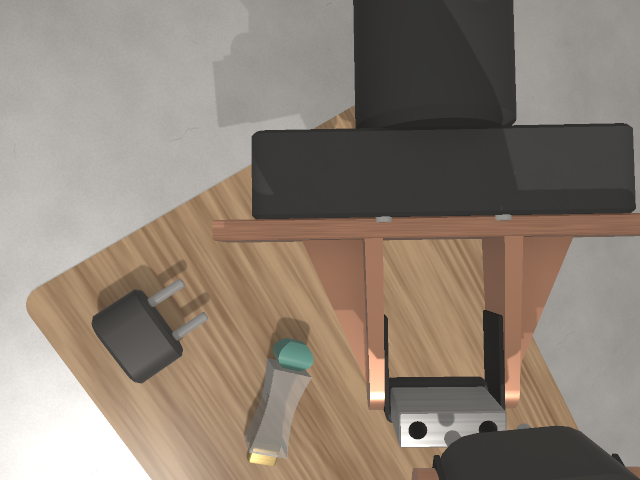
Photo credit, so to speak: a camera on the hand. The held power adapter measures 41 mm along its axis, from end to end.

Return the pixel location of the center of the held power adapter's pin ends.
(487, 434)
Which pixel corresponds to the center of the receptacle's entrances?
(452, 430)
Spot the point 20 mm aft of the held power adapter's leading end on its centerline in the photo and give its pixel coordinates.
(520, 474)
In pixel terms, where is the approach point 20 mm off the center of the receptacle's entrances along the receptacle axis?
(474, 469)
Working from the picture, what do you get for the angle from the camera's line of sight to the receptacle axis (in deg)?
28 degrees
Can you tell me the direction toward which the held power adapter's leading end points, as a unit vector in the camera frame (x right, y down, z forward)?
[-0.02, -0.05, 1.00]
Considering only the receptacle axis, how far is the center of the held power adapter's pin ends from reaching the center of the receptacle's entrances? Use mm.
3.5 mm
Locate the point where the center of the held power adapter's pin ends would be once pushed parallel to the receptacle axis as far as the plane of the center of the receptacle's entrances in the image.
(483, 428)
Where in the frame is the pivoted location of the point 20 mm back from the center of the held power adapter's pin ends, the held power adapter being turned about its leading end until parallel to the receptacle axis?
(516, 475)
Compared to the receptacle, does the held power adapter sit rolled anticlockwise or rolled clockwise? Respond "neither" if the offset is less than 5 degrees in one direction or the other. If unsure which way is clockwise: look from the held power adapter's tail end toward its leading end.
neither
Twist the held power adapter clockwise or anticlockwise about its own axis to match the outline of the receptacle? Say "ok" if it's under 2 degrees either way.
Clockwise
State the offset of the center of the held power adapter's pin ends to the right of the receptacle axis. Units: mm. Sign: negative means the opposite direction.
8.2
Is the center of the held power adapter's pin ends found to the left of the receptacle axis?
No
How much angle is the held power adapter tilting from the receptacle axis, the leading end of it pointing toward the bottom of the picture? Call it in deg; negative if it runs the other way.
1
